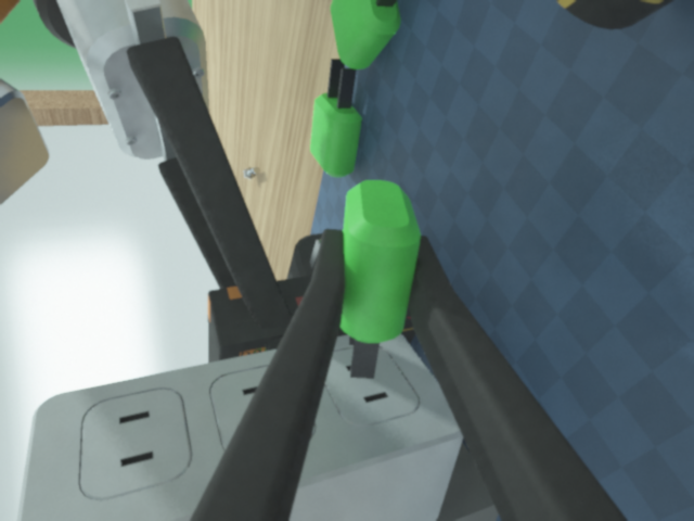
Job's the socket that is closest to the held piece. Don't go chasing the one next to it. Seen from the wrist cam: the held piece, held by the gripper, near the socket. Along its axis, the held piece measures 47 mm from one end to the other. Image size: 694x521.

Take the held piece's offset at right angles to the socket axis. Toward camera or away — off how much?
2.3 mm toward the camera.
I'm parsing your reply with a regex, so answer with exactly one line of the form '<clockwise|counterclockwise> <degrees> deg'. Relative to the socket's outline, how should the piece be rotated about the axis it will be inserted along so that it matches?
counterclockwise 22 deg
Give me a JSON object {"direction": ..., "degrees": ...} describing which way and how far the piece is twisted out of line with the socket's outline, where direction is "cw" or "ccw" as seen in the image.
{"direction": "cw", "degrees": 22}
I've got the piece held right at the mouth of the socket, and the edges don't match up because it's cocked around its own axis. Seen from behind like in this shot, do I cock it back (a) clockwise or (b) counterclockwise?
b
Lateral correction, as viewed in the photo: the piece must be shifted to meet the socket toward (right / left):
Right
